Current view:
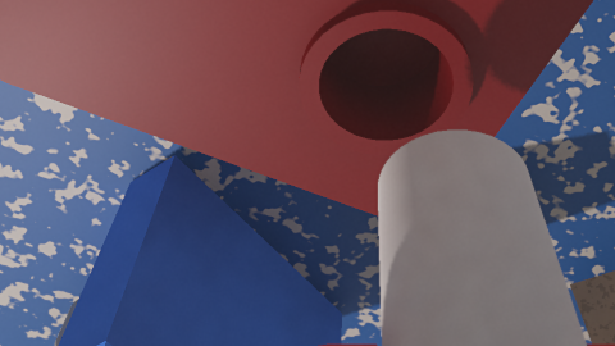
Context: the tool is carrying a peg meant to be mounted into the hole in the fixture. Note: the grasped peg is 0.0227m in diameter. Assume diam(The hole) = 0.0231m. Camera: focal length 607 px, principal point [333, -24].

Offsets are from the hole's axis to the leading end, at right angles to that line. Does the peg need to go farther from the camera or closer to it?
Closer to the camera, by 7.9 mm.
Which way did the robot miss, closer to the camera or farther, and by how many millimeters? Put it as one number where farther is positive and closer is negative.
+7.9 mm
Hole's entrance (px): [385, 87]
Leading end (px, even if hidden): [451, 180]
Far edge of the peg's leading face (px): [457, 223]
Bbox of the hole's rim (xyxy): [318, 29, 452, 140]
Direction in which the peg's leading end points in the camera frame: [0.05, -0.43, 0.90]
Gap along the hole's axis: 15.0 mm
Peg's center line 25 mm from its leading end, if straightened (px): [485, 337]
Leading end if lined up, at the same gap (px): [391, 146]
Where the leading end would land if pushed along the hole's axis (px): [438, 117]
